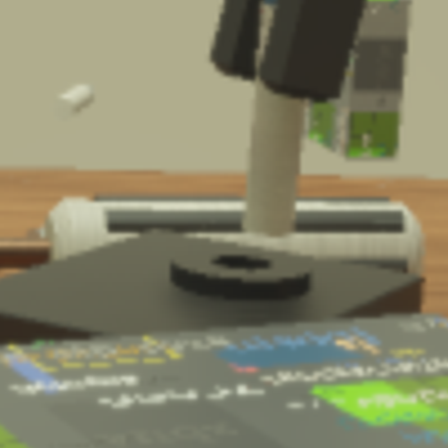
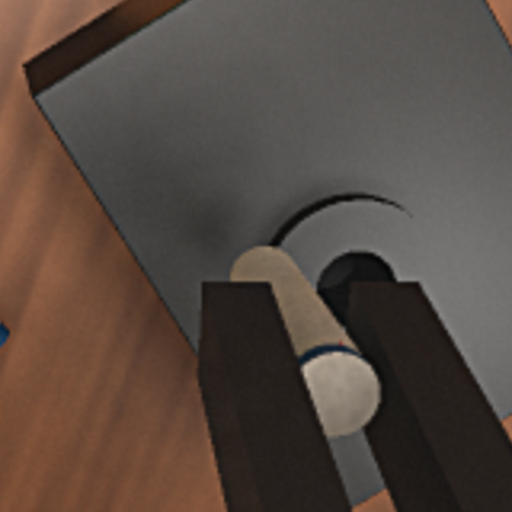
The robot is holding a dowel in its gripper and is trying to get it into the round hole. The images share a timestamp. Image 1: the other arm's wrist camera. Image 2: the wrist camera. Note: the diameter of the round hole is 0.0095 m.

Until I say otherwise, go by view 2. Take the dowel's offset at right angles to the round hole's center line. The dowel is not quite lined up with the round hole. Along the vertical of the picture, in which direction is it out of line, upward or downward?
Upward
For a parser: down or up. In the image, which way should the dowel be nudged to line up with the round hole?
down
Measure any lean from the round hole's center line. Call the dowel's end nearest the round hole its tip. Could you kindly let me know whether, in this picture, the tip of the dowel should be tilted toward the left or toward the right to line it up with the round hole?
The tip should be tilted toward the left.
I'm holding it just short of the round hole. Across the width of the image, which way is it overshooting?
To the left.
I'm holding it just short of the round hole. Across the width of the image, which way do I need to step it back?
To the right.
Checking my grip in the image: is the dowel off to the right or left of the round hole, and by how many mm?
Left, 12.7 mm
